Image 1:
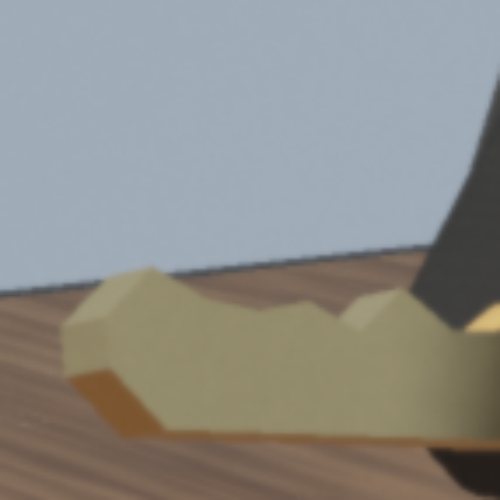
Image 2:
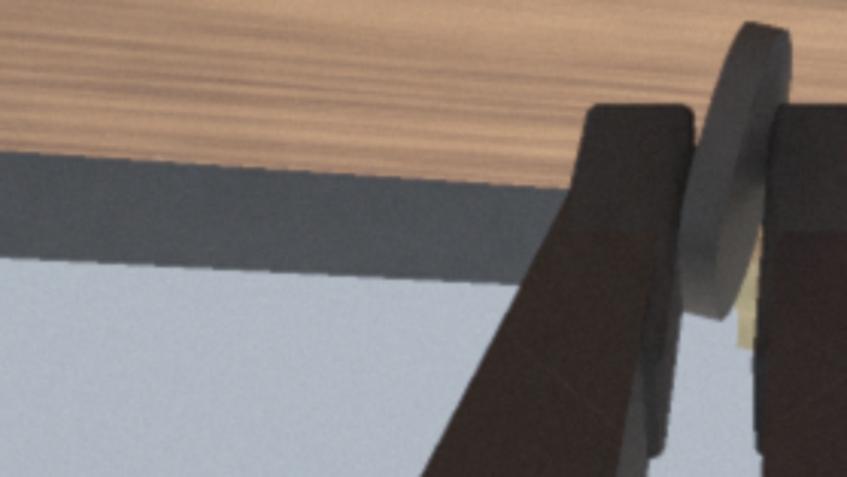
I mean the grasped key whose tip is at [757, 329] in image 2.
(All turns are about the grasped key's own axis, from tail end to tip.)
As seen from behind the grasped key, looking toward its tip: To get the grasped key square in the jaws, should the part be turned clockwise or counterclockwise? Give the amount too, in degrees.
Counterclockwise, 14°
